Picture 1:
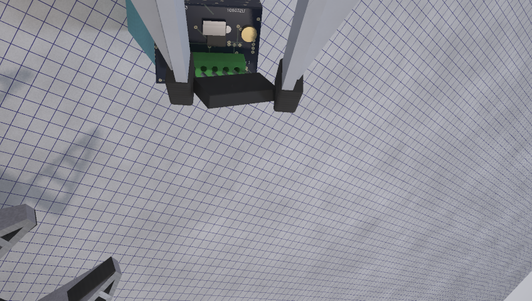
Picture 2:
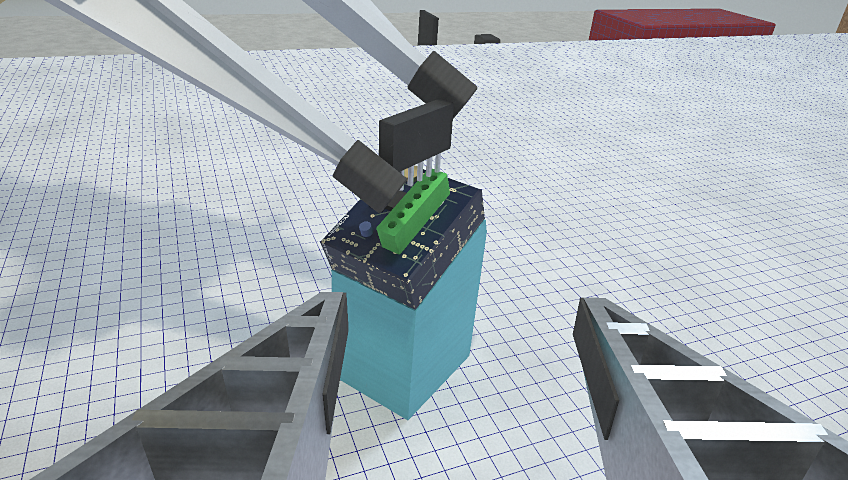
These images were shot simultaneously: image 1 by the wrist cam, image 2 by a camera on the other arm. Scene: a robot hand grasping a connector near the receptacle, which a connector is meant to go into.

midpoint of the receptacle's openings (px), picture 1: (209, 69)
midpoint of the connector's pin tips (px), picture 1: (218, 72)
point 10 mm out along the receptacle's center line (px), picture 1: (210, 79)
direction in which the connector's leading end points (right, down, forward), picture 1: [-0.48, -0.53, 0.70]
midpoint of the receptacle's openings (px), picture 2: (412, 200)
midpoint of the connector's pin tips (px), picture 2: (415, 182)
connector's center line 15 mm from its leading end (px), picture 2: (416, 141)
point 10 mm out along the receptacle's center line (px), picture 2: (408, 179)
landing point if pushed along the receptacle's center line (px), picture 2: (417, 192)
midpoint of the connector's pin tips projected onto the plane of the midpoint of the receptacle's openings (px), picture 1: (217, 68)

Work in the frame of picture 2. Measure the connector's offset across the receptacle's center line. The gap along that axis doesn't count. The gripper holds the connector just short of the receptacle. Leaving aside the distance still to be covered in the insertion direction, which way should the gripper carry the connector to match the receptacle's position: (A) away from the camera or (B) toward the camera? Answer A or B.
B

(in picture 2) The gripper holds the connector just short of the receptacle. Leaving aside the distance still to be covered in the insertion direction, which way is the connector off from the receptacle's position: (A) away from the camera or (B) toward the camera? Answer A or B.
A

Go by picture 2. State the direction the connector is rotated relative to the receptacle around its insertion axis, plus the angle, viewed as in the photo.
clockwise, 4°

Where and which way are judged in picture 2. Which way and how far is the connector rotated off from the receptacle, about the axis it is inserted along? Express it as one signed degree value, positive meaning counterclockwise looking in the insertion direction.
-4°

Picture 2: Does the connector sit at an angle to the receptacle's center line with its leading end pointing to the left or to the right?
left

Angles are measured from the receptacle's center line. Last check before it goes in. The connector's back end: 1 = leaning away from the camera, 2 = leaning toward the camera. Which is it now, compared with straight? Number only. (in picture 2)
1

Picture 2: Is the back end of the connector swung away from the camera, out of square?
Yes

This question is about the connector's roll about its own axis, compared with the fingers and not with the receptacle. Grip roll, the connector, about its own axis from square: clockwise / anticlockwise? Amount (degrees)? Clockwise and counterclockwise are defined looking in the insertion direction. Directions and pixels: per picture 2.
clockwise, 3 degrees

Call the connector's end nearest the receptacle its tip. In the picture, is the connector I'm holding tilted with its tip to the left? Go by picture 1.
Yes
